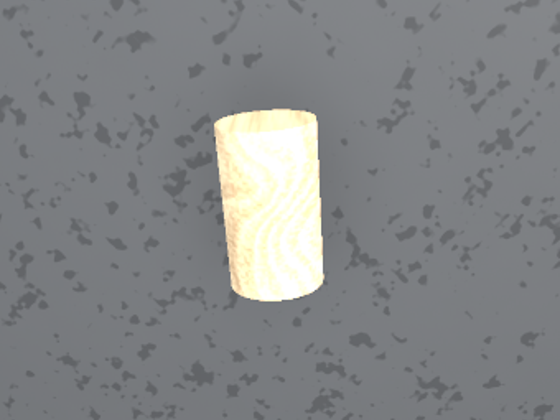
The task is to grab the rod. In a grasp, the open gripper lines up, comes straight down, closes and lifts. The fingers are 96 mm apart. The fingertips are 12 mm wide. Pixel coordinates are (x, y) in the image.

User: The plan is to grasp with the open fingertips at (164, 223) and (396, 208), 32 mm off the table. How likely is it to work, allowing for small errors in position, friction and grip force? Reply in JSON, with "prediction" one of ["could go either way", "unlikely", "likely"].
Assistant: {"prediction": "could go either way"}
